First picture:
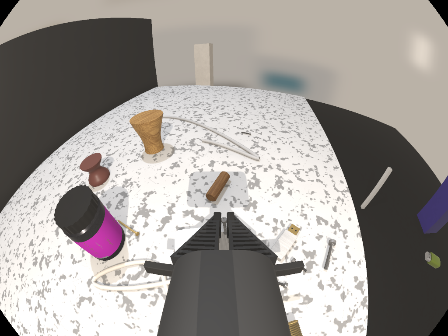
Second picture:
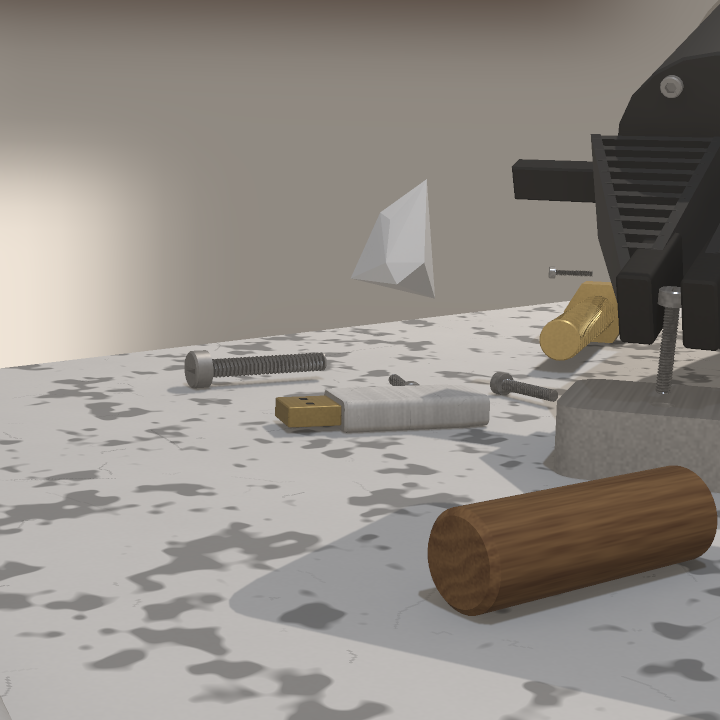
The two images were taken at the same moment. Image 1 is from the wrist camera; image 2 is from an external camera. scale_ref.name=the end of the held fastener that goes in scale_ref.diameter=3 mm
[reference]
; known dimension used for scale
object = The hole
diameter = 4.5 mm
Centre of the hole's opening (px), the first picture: (225, 232)
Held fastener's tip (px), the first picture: (225, 230)
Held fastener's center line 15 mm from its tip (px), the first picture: (224, 222)
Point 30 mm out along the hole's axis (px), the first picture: (225, 217)
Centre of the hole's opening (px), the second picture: (662, 404)
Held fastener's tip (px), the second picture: (662, 392)
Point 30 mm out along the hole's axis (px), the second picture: (671, 250)
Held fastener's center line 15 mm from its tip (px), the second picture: (671, 316)
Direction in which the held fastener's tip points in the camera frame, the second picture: [-0.05, 0.96, 0.27]
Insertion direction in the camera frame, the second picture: [-0.02, 0.99, 0.16]
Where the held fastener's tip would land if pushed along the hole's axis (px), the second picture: (662, 405)
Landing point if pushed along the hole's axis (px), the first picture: (225, 232)
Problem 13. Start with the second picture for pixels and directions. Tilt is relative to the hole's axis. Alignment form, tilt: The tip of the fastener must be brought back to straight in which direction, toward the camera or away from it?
The tip must be brought back 6° toward the camera.
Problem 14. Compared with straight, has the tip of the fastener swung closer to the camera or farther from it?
farther
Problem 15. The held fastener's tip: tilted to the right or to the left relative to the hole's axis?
Left
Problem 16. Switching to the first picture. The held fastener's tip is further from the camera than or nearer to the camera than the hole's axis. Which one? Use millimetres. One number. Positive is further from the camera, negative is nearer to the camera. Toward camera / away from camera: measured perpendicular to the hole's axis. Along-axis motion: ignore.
1
